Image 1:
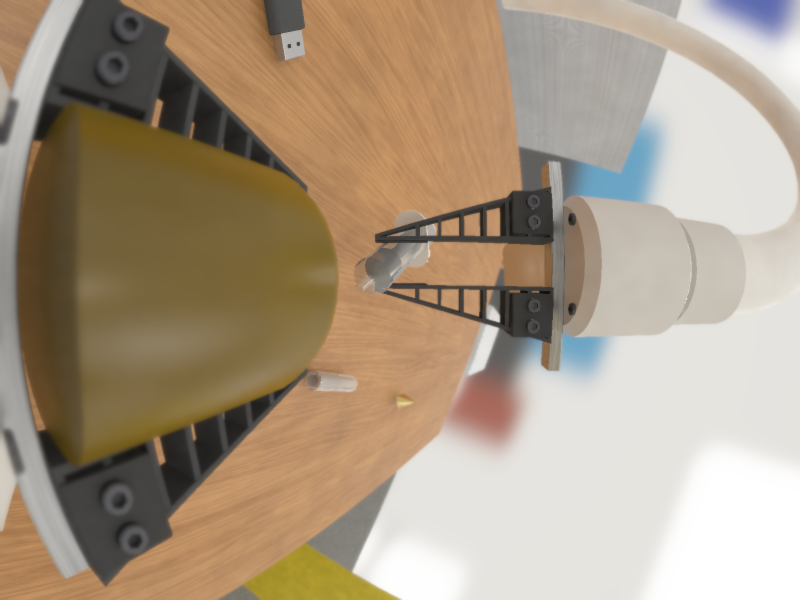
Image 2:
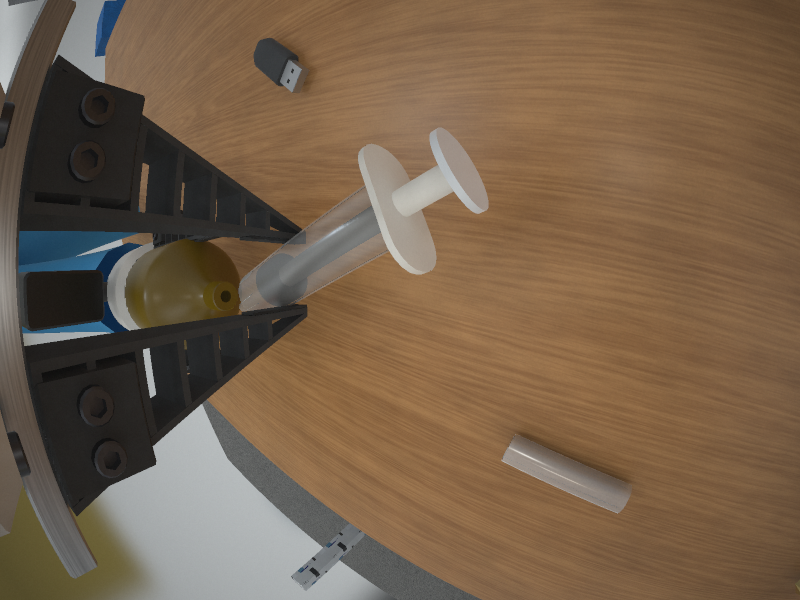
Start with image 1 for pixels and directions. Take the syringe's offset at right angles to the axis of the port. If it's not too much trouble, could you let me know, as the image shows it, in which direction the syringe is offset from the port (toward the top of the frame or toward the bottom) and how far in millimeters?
Toward the bottom of the frame, 2.9 mm
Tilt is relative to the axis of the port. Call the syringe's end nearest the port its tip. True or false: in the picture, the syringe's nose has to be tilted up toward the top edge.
True
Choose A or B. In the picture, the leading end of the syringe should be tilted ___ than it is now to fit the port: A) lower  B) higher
B
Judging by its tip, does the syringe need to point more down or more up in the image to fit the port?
up
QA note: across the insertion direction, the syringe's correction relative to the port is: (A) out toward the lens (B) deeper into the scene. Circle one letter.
B
